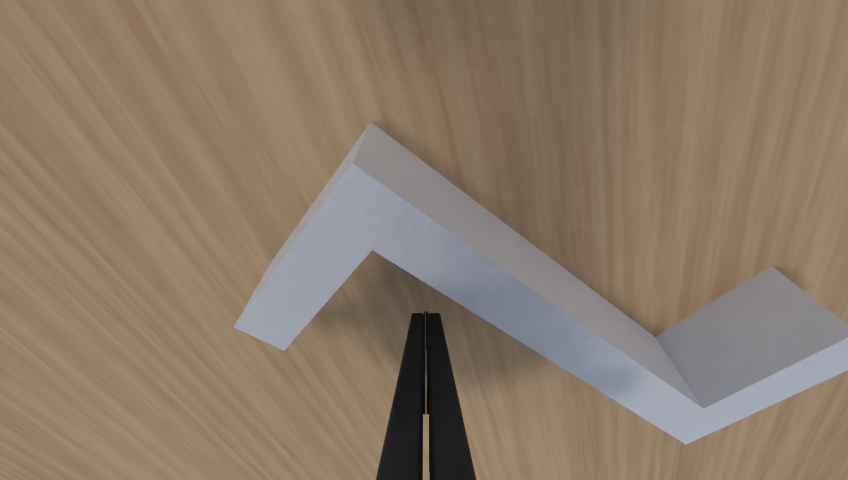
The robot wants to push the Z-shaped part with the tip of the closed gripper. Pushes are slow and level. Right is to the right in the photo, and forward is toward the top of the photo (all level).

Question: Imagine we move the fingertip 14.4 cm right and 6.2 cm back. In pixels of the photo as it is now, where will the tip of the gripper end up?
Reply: [734, 420]

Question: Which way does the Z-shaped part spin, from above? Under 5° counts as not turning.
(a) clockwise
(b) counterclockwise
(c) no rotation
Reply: c
